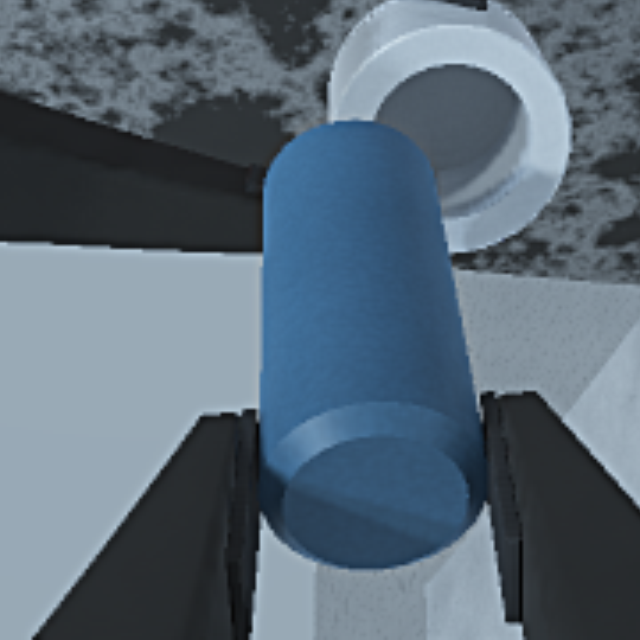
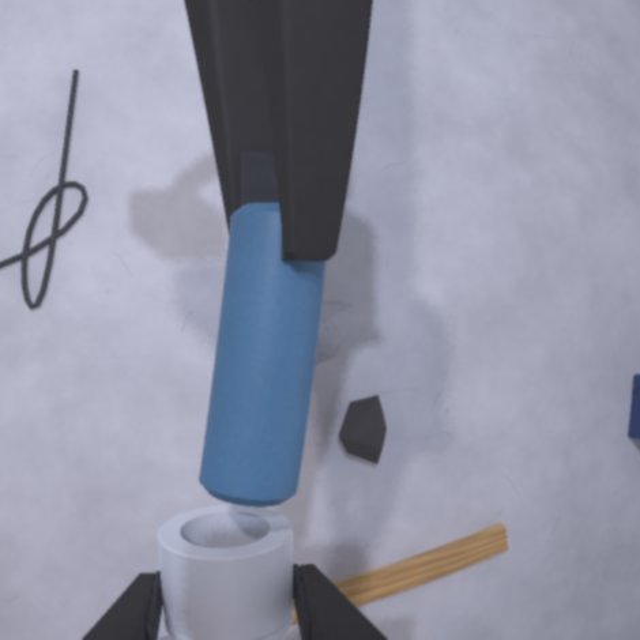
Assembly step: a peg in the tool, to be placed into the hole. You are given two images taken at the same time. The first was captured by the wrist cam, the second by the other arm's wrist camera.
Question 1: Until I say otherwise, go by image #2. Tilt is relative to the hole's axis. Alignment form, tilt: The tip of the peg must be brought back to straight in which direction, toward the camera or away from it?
The tip must be brought back 4.8° away from the camera.

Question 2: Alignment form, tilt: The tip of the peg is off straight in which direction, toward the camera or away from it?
The tip is off straight by 4.8° toward the camera.

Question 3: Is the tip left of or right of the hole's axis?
Right

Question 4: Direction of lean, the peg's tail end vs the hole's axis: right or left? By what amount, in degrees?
Right, 10.3 degrees

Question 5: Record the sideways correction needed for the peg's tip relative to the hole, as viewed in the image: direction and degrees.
Right, 10.3°

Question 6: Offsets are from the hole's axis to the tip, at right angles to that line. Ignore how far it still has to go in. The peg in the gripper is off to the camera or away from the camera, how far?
To the camera, 11.5 mm.

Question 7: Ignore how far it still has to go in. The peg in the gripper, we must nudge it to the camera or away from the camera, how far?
Away from the camera, 11.5 mm.
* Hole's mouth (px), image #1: (451, 142)
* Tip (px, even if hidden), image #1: (348, 186)
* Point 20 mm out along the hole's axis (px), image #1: (465, 194)
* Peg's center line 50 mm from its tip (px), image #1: (372, 464)
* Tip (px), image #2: (246, 494)
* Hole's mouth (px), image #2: (225, 528)
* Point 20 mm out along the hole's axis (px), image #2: (221, 442)
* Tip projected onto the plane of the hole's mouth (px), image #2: (248, 550)
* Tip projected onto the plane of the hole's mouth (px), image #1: (347, 155)
